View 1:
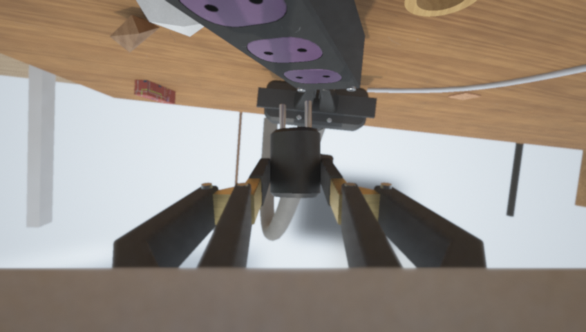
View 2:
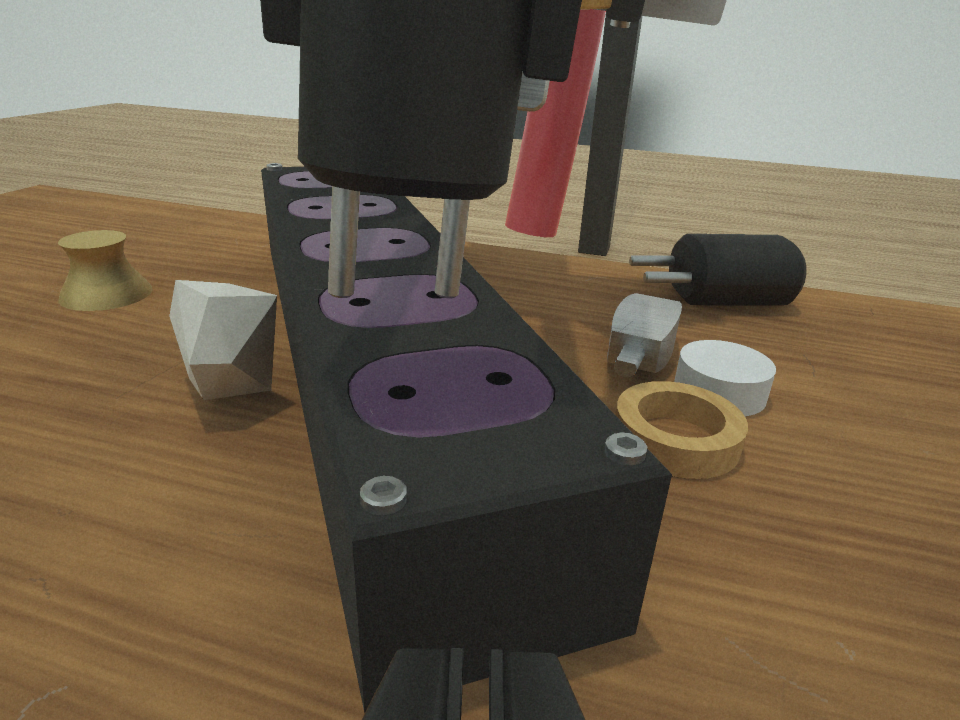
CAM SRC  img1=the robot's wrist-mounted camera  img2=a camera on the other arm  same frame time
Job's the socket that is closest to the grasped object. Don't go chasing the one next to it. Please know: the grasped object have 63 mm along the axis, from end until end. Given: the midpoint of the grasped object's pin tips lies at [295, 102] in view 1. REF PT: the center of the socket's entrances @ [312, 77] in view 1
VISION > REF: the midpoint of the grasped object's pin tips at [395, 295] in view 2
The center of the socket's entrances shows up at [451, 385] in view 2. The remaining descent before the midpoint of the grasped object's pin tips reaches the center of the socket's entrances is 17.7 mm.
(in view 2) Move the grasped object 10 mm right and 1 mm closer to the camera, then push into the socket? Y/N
No. Tilt the grasped object's rear end 6° left and 6° closer to the camera, pivoting on its tip. Twist it 3° clockwise, as seen from its rear end. Then make that move, and push it straight in.
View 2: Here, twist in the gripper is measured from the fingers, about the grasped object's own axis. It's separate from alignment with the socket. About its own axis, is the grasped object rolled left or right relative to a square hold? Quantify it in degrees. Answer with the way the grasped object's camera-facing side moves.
26° right
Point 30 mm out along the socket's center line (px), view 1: [308, 122]
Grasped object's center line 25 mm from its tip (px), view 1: [295, 139]
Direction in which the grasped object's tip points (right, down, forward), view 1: [0.00, -1.00, 0.05]
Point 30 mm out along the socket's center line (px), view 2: [455, 228]
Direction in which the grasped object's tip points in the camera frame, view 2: [-0.13, 0.92, 0.37]
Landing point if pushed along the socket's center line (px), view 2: [397, 382]
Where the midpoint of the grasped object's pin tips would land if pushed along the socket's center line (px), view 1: [297, 76]
